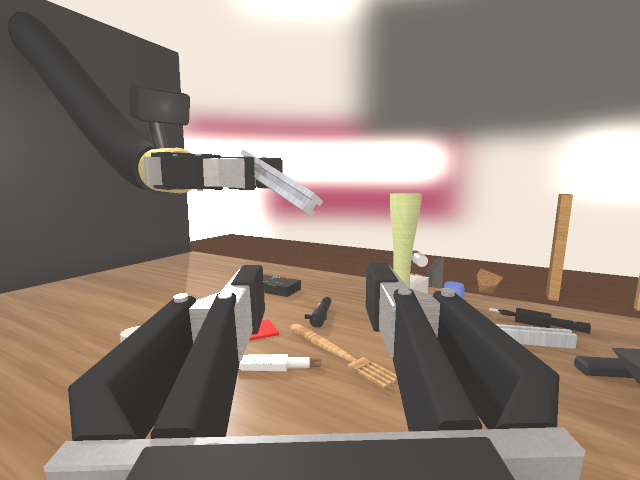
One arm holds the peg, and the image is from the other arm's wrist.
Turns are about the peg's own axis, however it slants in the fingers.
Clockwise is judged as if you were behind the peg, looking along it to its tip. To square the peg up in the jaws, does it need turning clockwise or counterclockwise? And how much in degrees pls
Clockwise, 30°
